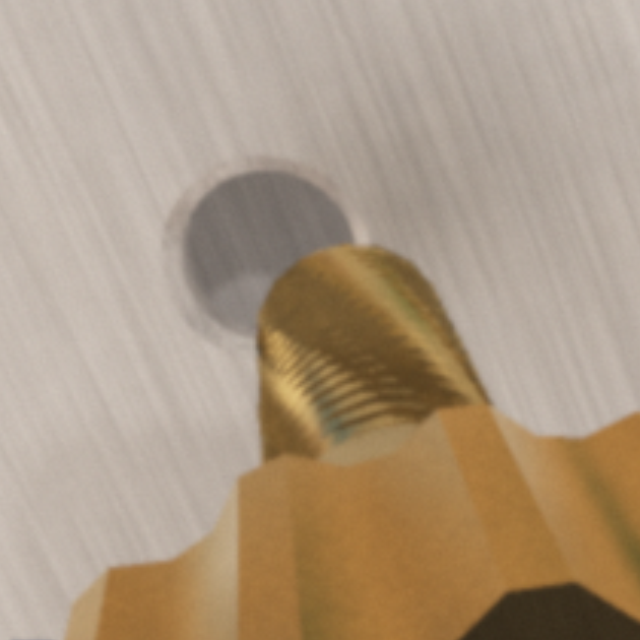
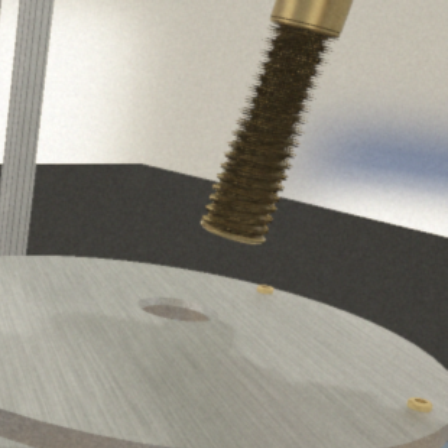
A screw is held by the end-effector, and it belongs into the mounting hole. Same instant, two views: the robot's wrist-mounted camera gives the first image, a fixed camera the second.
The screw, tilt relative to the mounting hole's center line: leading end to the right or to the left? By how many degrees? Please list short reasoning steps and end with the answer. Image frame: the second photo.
Leading end at (231, 233)
50 mm back along its center line: (292, 61)
If it were straight, that would be at (265, 56)
The difference has a component of 27.5 px to the right
At about 3.76 px/mm, that's 27.5 / 3.76 = 7.3 mm
Its rear end leans asin(7.3 / 50) = 8° that way, so its leading end points to the left
=> left, 8 degrees
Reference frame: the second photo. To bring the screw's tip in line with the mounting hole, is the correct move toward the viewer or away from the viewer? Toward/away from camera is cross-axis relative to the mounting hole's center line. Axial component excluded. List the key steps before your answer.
The second photo: leading end at (231, 233), mounting hole at (176, 308)
The first photo: leading end at (351, 334), mounting hole at (267, 260)
Let g be the gap along the axis, d the offset away from the second photo's camera, and s the offset to the right in the second photo
s ≈ 11.9 mm
In the second photo it looks 24.4 mm out along the axis: 0.97 g + 0.26 d - 0.01 s = 24.4
In the first photo it looks 2.2 mm out along the axis: 0.25 g - 0.81 d - 0.52 s = 2.2
Solving: g = 25.9 mm, d = -2.4 mm
=> away
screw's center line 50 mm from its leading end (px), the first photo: (397, 509)
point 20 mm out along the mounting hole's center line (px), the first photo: (242, 301)
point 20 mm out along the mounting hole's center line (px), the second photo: (187, 245)
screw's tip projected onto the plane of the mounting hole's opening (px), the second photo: (215, 317)
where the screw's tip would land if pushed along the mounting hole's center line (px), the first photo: (368, 277)
